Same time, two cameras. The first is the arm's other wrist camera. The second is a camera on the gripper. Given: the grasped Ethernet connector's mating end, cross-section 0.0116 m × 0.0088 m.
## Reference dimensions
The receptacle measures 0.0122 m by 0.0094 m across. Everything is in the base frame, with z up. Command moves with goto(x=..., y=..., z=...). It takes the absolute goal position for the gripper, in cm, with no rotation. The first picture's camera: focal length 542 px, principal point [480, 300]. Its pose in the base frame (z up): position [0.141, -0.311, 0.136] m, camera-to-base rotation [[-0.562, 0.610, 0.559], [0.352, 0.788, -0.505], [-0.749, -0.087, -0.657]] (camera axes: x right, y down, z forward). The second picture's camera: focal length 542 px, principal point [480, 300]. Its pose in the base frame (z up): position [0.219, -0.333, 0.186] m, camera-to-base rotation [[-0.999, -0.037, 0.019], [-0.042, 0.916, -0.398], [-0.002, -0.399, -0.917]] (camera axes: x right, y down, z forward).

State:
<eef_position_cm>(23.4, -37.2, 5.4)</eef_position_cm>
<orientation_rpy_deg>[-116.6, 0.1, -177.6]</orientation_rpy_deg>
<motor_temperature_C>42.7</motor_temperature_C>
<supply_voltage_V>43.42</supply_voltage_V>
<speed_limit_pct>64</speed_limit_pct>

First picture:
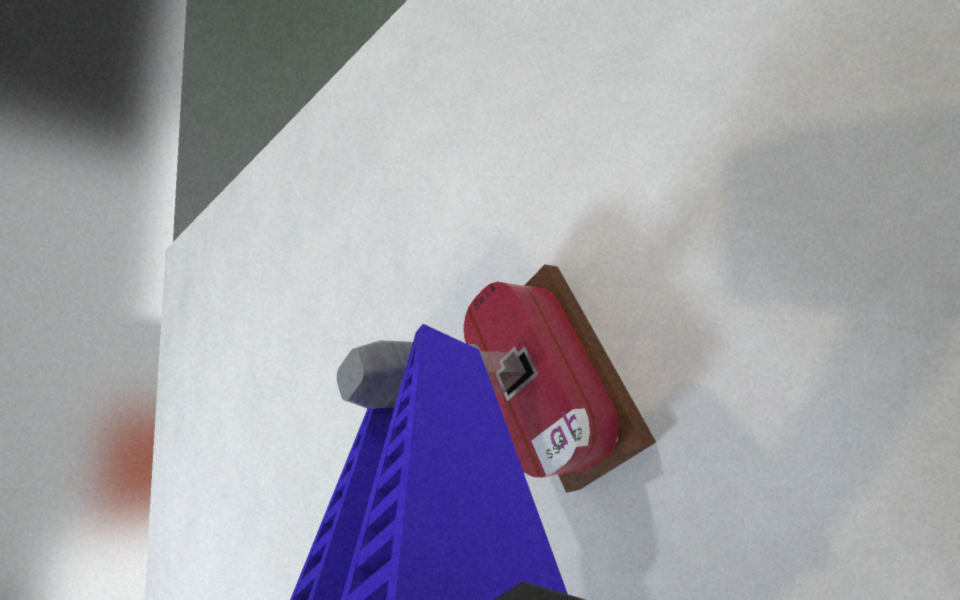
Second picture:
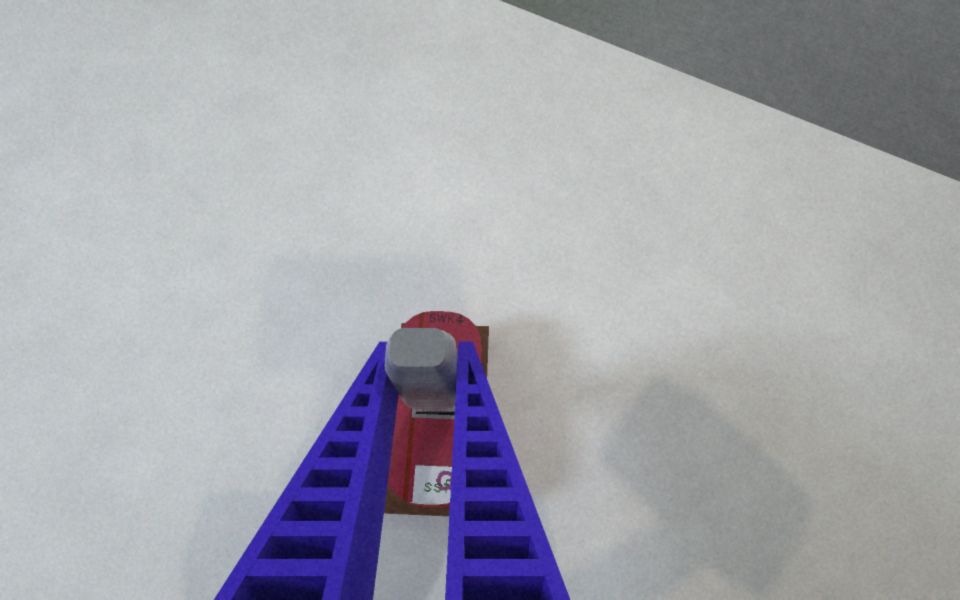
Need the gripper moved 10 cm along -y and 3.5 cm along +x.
goto(x=26.9, y=-47.2, z=5.4)
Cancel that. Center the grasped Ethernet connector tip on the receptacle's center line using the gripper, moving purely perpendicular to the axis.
goto(x=23.4, y=-37.2, z=5.4)
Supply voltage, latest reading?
43.42 V
